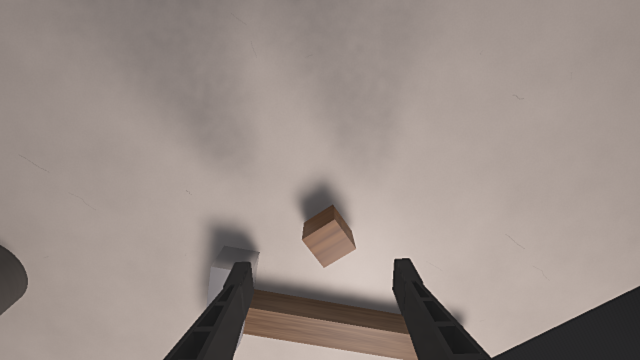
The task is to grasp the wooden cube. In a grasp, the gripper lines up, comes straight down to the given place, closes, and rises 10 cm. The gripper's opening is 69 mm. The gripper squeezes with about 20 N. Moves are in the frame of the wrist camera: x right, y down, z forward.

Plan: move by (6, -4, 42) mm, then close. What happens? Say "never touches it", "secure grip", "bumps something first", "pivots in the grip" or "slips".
secure grip

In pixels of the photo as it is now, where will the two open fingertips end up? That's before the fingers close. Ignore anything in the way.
(278, 248) and (385, 246)

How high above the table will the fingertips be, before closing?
17 mm

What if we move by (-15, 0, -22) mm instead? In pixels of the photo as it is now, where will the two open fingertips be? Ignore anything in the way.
(205, 296) and (371, 292)

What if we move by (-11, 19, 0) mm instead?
(230, 315) and (370, 312)

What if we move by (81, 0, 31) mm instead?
(398, 259) and (513, 257)

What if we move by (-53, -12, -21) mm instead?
(113, 266) and (278, 262)

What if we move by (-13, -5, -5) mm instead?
(223, 269) and (368, 266)

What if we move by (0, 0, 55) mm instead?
(272, 249) and (371, 247)

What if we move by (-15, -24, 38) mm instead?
(244, 218) and (353, 216)
